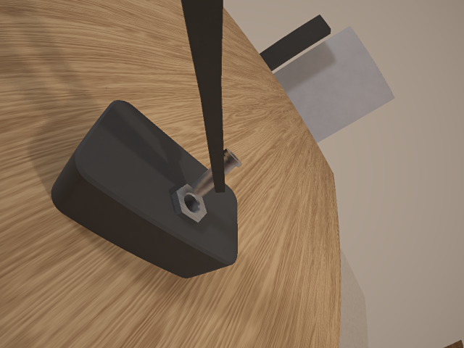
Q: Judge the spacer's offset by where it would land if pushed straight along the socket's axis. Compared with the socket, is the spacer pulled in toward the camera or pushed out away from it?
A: Pushed out
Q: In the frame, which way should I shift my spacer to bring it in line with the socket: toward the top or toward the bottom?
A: bottom
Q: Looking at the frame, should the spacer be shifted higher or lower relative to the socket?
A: Lower
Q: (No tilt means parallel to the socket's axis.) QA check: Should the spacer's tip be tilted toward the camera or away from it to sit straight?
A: The tip should be tilted 15° away from the camera.
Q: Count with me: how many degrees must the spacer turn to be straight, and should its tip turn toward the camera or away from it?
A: 15 degrees, away from the camera.
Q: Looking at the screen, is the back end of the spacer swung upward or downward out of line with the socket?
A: upward
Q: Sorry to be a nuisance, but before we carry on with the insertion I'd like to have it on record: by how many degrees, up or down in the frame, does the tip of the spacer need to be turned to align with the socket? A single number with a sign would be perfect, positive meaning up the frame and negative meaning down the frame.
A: +12°
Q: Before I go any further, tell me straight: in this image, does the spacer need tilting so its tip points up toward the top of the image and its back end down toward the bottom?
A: Yes
